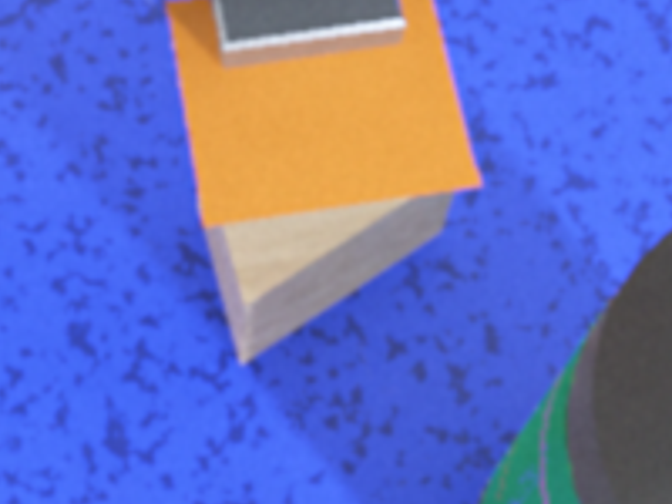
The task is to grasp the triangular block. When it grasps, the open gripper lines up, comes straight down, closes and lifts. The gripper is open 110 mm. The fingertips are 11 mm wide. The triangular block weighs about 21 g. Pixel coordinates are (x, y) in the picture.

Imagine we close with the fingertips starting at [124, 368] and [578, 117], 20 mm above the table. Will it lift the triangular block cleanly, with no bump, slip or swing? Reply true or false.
true
